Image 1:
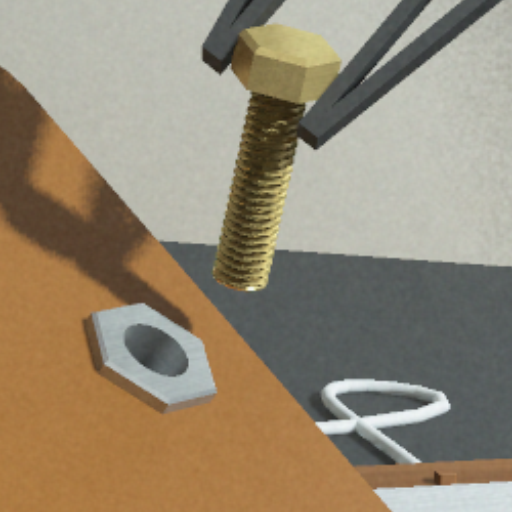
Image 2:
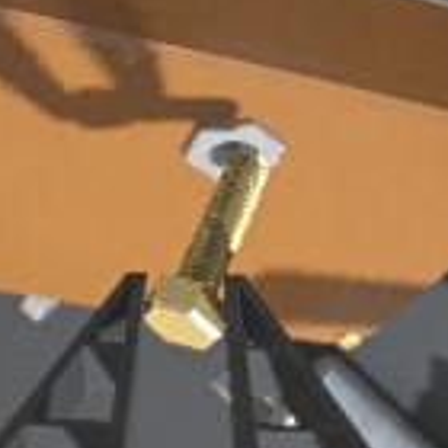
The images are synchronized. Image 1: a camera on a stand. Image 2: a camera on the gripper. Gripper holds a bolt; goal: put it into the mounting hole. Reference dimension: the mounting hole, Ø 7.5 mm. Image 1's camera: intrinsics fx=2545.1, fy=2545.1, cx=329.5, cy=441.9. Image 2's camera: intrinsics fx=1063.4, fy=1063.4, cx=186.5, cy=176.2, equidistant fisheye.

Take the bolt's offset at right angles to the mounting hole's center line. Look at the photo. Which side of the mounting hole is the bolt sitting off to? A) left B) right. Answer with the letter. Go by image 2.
B
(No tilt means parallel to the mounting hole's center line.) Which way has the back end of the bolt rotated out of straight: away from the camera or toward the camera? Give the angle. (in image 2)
Toward the camera, 3.2°
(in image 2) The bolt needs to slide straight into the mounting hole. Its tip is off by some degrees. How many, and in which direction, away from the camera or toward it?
3.2 degrees, away from the camera.
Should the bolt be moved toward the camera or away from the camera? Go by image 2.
away from the camera
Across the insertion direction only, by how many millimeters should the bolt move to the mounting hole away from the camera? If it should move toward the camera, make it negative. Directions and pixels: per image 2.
+9 mm
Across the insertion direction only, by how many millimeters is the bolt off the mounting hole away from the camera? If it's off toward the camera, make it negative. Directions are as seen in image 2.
-9 mm
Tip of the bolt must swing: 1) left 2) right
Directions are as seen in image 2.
1
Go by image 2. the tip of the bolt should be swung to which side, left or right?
left
